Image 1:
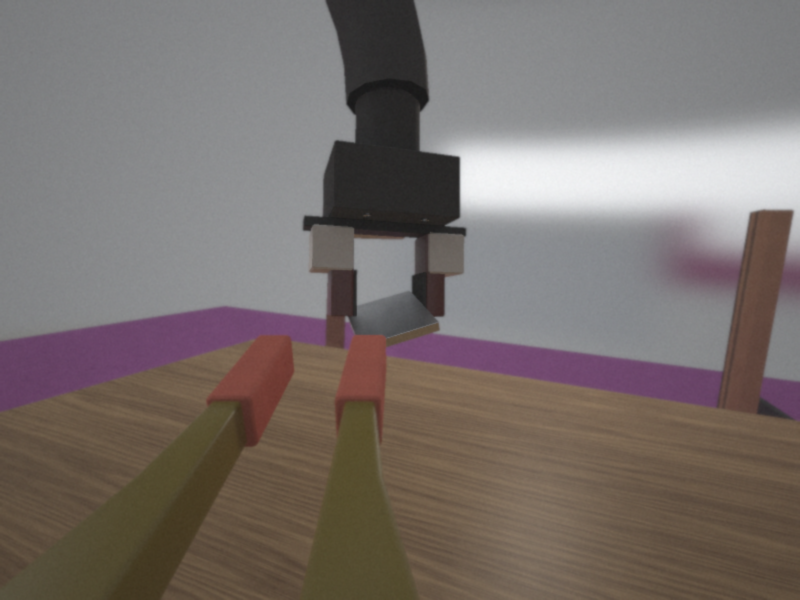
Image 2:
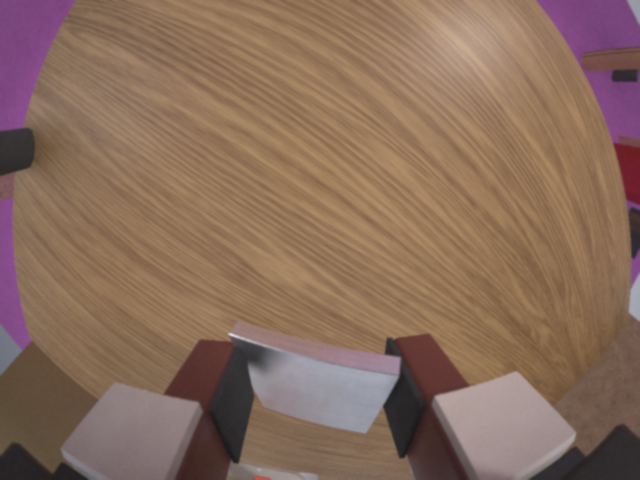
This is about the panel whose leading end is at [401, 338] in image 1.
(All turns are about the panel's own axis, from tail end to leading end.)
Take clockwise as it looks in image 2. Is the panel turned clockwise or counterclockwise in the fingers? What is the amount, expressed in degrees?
clockwise, 18°
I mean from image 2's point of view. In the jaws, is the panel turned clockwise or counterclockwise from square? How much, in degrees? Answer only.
clockwise, 18°
